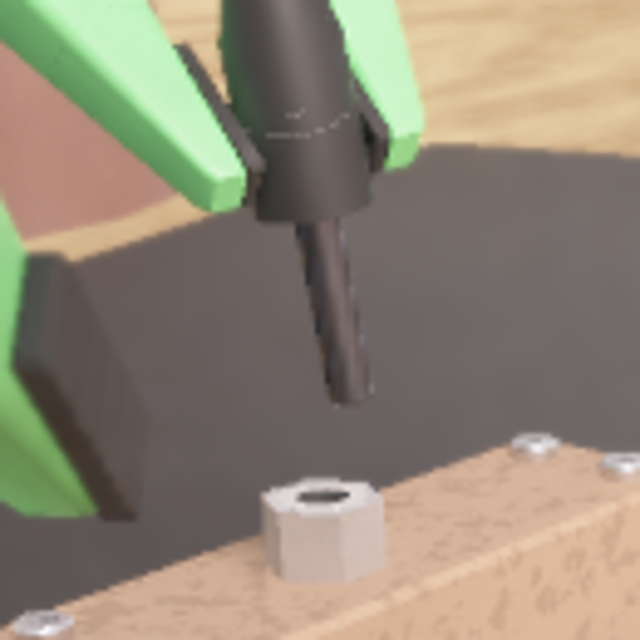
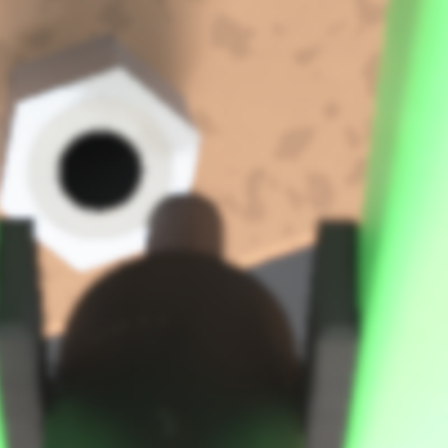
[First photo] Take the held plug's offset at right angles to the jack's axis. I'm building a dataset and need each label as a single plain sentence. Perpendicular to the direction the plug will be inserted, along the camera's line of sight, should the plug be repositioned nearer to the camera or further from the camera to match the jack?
It should be repositioned nearer to the camera.
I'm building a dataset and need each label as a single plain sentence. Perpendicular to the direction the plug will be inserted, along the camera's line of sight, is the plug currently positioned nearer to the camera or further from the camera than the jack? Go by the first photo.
It is positioned further from the camera.
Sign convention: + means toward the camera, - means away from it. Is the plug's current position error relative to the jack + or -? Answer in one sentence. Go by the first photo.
The error is -.
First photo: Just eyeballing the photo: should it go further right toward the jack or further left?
It should go further left.
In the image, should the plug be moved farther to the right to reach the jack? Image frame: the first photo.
No
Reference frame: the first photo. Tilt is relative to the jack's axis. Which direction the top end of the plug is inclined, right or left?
It is inclined to the left.
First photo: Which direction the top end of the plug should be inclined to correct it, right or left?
It should be inclined to the right.
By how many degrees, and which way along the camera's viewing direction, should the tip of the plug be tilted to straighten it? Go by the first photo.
3° toward the camera
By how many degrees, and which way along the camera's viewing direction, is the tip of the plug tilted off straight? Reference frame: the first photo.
3° away from the camera
